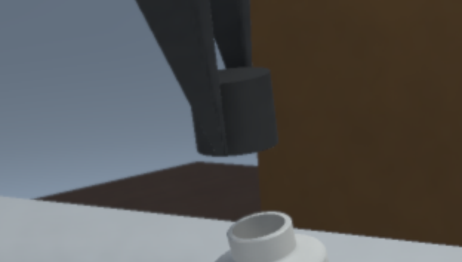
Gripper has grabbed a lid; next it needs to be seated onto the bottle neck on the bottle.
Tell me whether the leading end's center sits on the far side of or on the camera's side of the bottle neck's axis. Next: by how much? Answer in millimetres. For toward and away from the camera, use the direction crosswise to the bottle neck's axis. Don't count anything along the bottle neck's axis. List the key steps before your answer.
Leading end at (237, 146), bottle neck at (258, 226)
Gap along the axis ≈ 35.6 mm
Pushed straight on, it lands at (257, 225)
Its miss has a component of 1.1 px away from the camera
Scale that way ≈ 0.99 px/mm
Offset = 1.1 / 0.99 = 1.1 mm
So: far side, 1.1 mm
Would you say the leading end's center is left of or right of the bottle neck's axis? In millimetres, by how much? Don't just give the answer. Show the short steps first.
Leading end at (237, 146), bottle neck at (258, 226)
Gap along the axis ≈ 35.6 mm
Pushed straight on, it lands at (257, 225)
Its miss has a component of 1.1 px left
Scale that way ≈ 2.42 px/mm
Offset = 1.1 / 2.42 = 0.5 mm
So: left, 0.5 mm
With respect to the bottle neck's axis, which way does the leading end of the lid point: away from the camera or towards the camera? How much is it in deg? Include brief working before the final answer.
If it were straight, the lid would be seen about 69° from end-on
It's seen about 77° from end-on
Its rear end leans 77 - 69 = 8° away from the camera, so its leading end points towards the camera
So: towards, 8°
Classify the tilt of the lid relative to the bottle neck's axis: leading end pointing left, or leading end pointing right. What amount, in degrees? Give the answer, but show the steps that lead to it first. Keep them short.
Leading end at (237, 146)
20 mm back along its center line: (231, 97)
If it were straight, that would be at (226, 100)
The difference has a component of 5.7 px right
At about 2.53 px/mm, that's 5.7 / 2.53 = 2.3 mm
Its rear end leans asin(2.3 / 20) = 7° that way, so its leading end points left
So: left, 7°
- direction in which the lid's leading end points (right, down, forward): [0.10, 0.94, 0.34]
